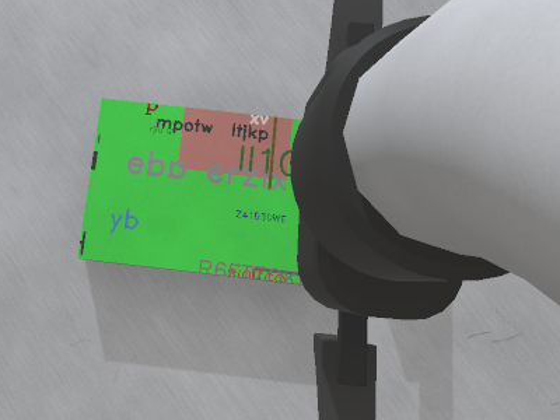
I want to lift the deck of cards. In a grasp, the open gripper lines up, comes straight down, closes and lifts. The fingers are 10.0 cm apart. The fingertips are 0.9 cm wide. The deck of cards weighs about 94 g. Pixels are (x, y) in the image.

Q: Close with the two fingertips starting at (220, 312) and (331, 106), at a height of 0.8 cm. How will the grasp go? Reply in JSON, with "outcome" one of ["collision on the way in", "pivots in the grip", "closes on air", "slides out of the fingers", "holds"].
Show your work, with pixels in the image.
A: Way in: clear.
The fingers overlap it by 1.1 cm from their tips.
Width at the pads: 7.4 cm
Once gripped, the pads press on it about 10° from head-on.
Weight: about 94 g
Center of mass: (203, 191), 3.4 cm horizontally from the middle of where it's gripped
The pads can hold that.
Answer: {"outcome": "holds"}
